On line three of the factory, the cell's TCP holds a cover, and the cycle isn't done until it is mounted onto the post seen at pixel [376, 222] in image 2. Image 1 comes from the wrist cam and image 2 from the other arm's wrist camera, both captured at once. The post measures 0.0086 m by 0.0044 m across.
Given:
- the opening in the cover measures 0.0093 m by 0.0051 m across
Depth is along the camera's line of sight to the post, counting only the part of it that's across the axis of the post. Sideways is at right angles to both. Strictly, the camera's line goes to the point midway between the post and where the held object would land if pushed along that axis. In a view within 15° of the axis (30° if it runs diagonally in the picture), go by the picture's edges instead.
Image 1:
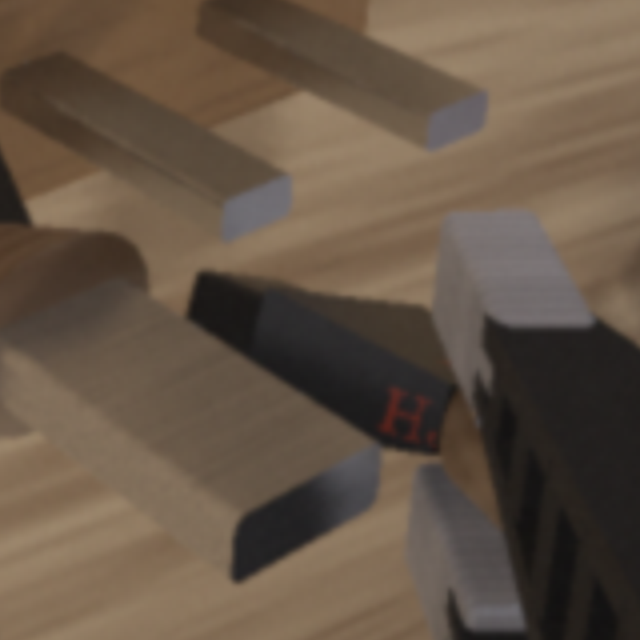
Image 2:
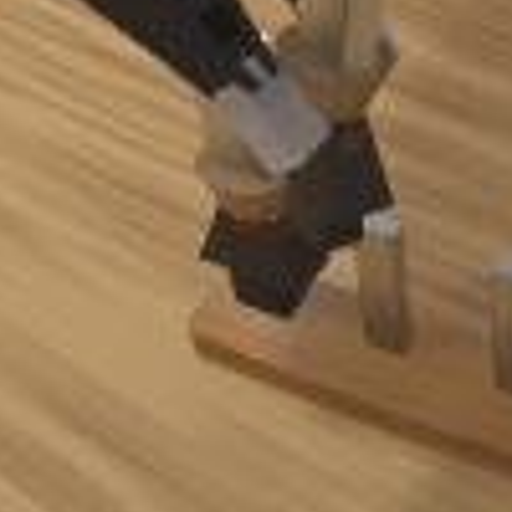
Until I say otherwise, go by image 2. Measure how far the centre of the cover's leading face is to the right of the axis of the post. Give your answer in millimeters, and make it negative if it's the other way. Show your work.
Leading end at [323, 227], post at [376, 222]
Gap along the axis ≈ 2.8 mm
Pushed straight on, it lands at [324, 239]
Its miss has a component of 53.9 px left
Scale that way ≈ 5.77 px/mm
Offset = 53.9 / 5.77 = 9.3 mm
So: -9.3
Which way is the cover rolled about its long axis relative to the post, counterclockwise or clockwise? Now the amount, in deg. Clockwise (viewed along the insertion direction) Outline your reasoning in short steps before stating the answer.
Across its leading end, its midline runs from [302, 235] to [343, 219]
Matched to the post, that would run from [310, 240] to [335, 214]
So it's rolled about 27° clockwise
So: clockwise, 27°
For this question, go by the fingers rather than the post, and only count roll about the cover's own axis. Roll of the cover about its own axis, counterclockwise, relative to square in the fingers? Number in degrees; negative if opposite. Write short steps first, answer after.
Across its leading end, its midline runs from [302, 235] to [343, 219]
Square in the fingers, that would run from [310, 241] to [335, 214]
So it's rolled about 27° clockwise
So: -27
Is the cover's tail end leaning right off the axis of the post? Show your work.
Leading end at [323, 227]
30 mm back along its center line: [333, 80]
If it were straight, that would be at [304, 85]
The difference has a component of 29.0 px right
At about 6.41 px/mm, that's 29.0 / 6.41 = 4.5 mm
Its tail end leans asin(4.5 / 30) = 9° that way, so its leading end points left
So: yes
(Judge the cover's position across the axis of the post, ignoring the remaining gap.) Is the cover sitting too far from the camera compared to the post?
No
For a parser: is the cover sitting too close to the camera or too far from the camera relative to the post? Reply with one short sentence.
It is too close to the camera.
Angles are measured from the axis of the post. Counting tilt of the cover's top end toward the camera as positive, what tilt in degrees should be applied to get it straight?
2°
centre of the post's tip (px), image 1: [257, 208]
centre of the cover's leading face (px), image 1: [226, 319]
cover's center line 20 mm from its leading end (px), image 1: [420, 397]
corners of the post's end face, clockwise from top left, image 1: [223, 201], [293, 172], [290, 214], [221, 245]
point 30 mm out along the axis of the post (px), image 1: [535, 366]
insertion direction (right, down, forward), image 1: [-0.60, -0.32, 0.74]
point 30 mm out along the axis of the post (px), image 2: [363, 82]
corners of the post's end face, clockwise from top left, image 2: [361, 207], [404, 221], [392, 237], [349, 222]
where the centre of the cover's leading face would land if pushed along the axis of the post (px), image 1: [203, 305]
